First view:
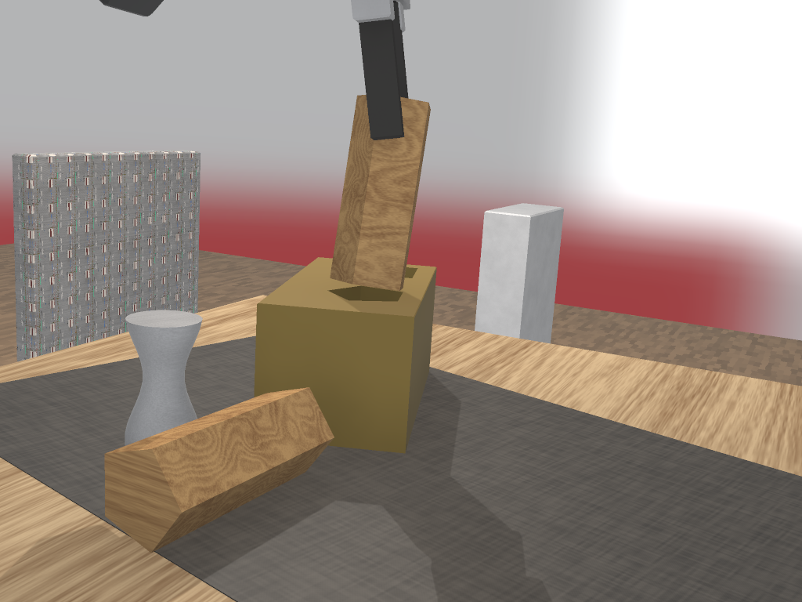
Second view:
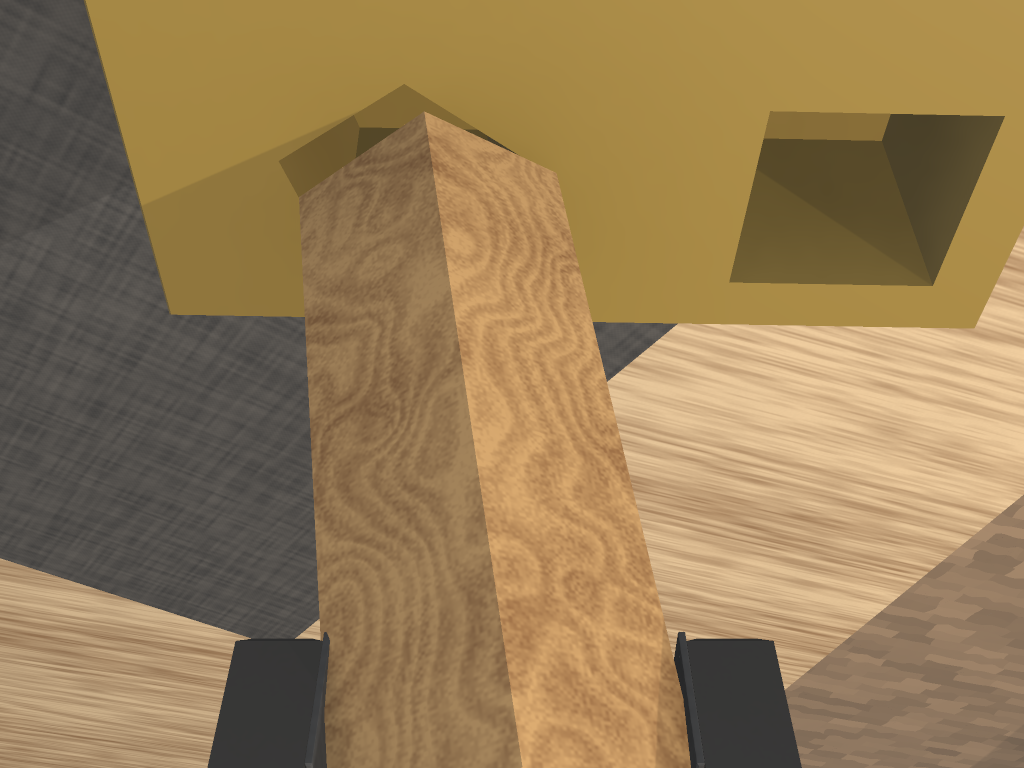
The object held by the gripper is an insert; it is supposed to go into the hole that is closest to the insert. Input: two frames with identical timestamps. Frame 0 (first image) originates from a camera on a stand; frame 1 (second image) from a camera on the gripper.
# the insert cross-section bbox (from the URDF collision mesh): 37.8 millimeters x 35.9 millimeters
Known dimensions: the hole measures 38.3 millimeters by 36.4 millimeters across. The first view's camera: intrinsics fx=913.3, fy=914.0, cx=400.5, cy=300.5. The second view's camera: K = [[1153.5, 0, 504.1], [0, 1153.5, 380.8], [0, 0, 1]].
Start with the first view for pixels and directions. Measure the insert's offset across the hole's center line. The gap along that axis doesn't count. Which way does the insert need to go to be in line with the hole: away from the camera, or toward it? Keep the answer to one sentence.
It needs to go toward the camera.
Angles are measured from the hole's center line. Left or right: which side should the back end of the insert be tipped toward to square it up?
Left
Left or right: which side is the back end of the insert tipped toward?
Right
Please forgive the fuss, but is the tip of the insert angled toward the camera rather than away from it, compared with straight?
Yes
